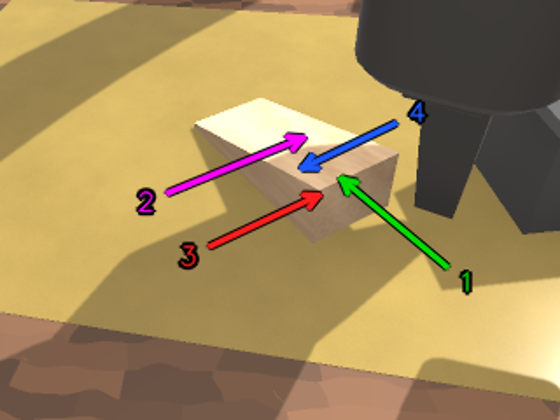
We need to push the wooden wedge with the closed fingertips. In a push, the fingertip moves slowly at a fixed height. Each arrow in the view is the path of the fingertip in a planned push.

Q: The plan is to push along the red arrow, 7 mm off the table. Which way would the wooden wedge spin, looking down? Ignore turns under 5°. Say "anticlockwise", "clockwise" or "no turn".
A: anticlockwise
